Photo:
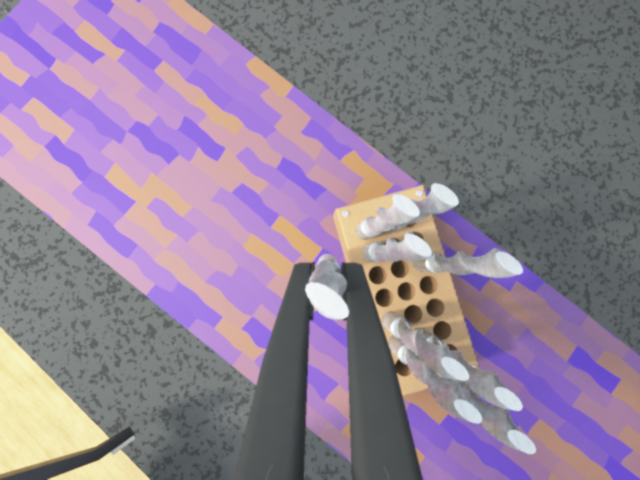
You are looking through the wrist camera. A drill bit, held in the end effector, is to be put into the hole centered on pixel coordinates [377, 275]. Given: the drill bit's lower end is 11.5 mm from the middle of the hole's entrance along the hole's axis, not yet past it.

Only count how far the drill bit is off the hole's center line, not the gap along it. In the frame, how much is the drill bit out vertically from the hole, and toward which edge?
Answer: 8.6 mm, toward the top edge

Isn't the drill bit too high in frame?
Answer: Yes

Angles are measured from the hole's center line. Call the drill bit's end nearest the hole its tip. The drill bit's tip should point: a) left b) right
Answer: a

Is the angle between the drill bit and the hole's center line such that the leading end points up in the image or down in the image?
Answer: up

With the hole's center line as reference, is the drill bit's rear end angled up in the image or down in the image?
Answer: down

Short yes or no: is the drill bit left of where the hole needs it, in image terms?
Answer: Yes

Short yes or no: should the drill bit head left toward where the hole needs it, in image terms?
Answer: No
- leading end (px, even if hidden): (327, 263)
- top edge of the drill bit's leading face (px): (327, 255)
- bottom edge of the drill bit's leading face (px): (327, 270)
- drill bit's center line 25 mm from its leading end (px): (327, 266)
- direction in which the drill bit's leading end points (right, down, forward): [0.03, 0.00, 1.00]
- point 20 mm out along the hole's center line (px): (384, 276)
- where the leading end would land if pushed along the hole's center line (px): (327, 263)
